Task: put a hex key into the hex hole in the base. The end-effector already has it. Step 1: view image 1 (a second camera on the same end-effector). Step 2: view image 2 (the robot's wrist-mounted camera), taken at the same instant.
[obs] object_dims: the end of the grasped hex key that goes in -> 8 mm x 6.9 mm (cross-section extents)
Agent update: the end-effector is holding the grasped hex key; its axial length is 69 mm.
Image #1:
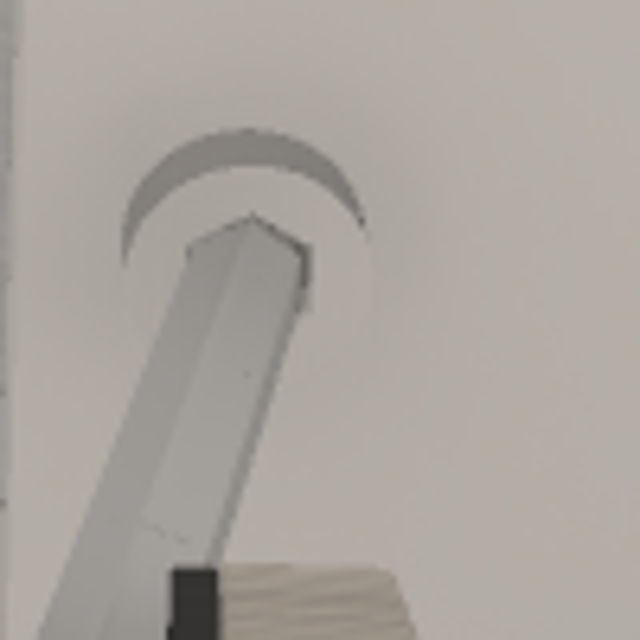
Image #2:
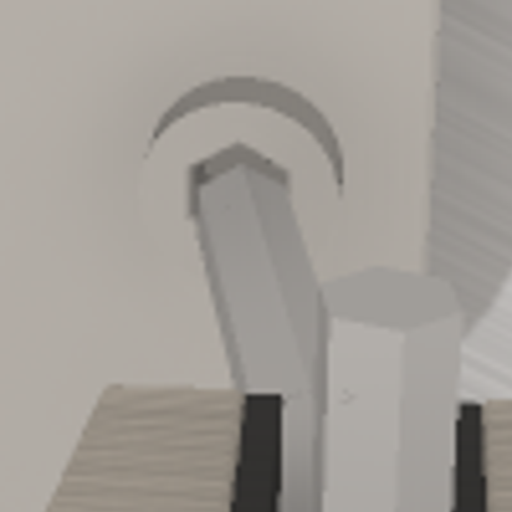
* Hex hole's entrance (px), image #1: (248, 280)
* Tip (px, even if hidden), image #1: (247, 275)
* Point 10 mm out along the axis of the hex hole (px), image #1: (258, 351)
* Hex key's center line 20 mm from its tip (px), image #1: (196, 420)
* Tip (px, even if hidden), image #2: (240, 207)
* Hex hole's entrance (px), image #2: (238, 196)
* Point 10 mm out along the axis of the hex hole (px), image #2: (226, 246)
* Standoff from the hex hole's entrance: 0.8 mm
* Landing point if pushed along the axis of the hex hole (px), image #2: (240, 204)
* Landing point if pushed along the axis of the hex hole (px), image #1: (246, 270)
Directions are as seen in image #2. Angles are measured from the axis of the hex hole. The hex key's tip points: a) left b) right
a
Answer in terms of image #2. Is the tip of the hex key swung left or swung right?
It's swung left.
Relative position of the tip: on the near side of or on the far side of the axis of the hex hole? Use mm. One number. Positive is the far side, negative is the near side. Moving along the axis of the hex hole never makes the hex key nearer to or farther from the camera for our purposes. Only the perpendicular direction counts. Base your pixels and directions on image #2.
0.6
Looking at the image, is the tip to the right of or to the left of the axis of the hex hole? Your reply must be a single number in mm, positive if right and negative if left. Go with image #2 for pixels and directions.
0.3
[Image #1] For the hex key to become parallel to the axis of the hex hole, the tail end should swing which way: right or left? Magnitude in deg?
12° right
